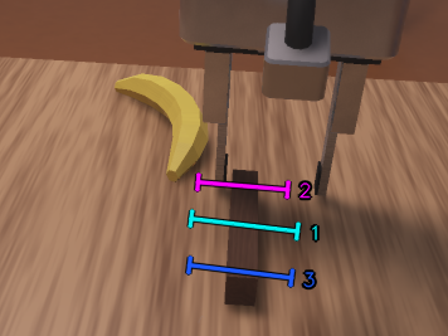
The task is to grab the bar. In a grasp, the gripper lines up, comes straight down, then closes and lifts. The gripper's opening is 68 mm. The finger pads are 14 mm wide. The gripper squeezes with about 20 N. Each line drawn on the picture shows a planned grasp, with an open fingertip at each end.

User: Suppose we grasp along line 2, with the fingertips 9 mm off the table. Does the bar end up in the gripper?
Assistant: Yes.
